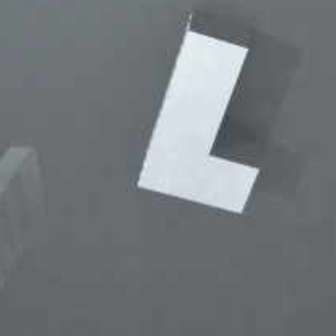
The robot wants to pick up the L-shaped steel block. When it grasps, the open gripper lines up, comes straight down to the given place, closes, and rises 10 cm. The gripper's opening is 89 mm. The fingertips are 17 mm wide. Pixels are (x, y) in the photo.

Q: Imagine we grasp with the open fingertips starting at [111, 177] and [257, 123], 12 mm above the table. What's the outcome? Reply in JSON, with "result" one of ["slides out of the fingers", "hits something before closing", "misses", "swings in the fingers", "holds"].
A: {"result": "holds"}
